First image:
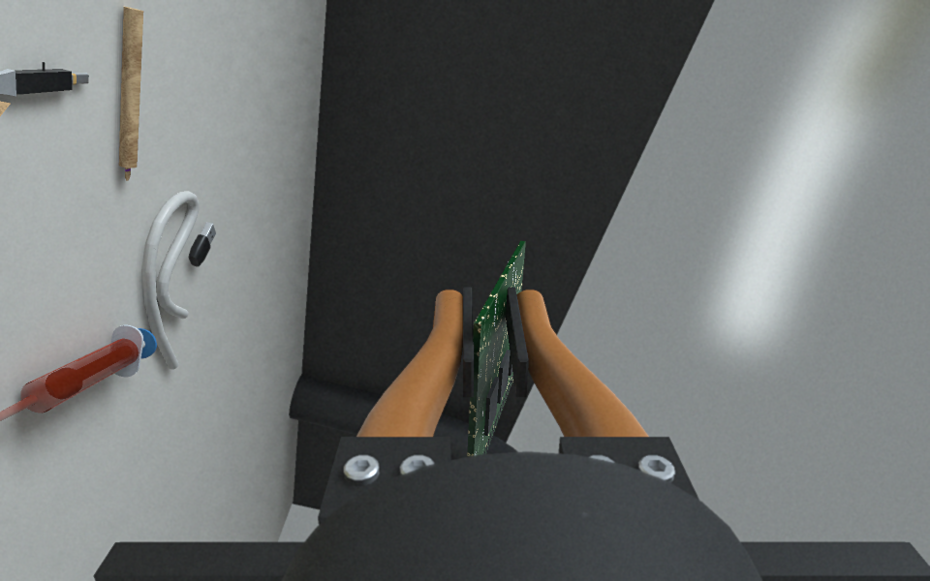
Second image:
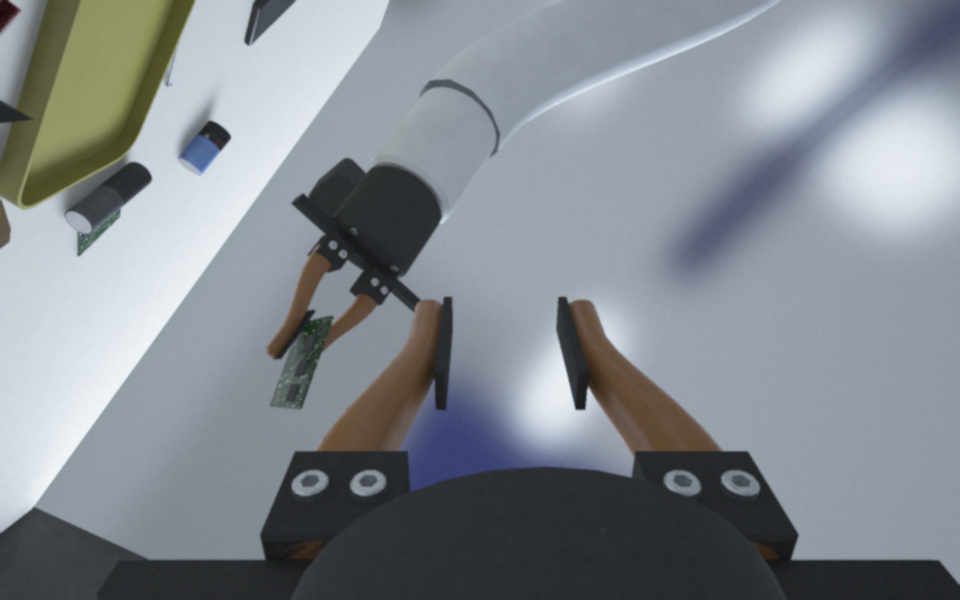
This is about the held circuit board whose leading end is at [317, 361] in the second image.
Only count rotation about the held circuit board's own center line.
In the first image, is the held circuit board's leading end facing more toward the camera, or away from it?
away
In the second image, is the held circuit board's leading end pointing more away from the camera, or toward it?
toward
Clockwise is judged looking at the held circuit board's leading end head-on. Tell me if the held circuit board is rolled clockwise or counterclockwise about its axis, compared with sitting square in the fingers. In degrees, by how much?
counterclockwise, 16 deg
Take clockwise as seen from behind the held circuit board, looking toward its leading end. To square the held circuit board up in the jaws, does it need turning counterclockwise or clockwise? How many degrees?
counterclockwise, 16 deg
